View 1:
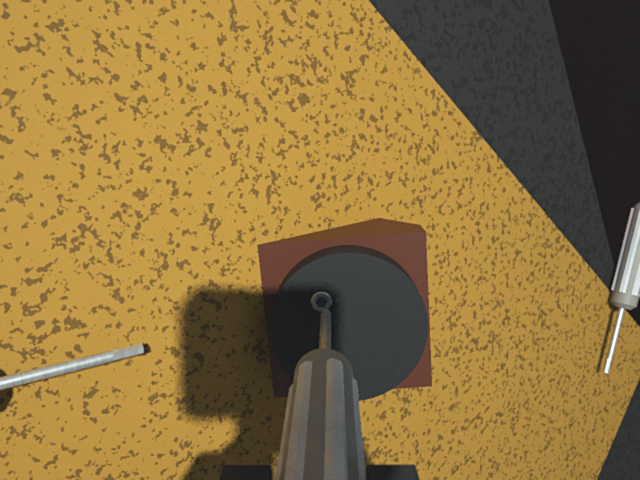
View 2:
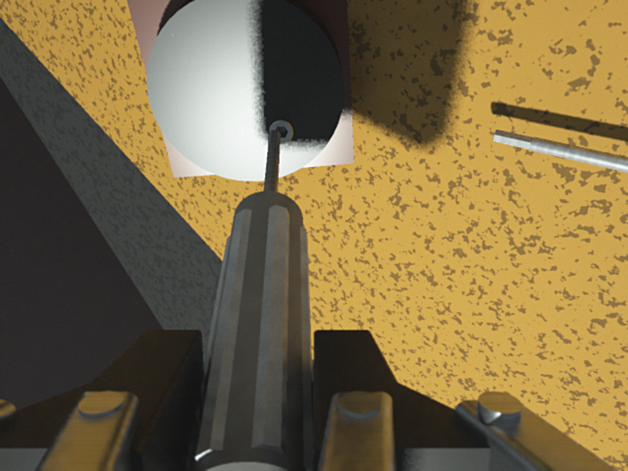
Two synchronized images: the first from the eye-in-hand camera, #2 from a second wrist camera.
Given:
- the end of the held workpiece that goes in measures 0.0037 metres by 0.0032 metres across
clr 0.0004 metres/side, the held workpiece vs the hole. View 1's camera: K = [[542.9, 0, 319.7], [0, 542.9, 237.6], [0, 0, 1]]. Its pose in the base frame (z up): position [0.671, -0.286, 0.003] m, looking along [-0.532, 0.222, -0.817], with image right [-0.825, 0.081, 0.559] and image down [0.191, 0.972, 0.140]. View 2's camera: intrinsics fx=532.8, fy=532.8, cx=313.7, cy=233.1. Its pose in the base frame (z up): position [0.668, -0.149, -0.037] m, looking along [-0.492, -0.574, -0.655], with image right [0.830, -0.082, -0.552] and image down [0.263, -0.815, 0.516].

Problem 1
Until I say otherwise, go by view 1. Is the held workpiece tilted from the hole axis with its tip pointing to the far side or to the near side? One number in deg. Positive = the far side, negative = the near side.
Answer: 0
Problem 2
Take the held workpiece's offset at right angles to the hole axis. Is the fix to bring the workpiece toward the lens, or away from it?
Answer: Toward the lens, 2 mm.
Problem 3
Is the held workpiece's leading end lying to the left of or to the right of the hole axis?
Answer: Right
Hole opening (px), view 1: (321,302)
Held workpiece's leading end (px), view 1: (325,313)
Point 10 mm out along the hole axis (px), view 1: (321,311)
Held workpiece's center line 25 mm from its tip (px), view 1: (325,341)
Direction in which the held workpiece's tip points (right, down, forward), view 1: [0.02, -0.23, 0.97]
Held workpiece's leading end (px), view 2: (274,134)
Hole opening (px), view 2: (281,132)
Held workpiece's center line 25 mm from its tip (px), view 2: (271,173)
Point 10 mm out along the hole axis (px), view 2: (280,146)
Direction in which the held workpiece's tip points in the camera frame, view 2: [-0.03, -0.57, 0.82]
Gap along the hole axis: 6 mm
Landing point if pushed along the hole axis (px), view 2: (275,126)
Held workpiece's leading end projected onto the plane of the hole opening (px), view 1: (325,307)
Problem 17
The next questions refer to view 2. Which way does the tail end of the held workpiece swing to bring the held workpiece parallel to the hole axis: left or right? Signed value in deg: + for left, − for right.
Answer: 1
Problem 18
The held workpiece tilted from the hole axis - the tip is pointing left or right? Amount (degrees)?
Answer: 1° left
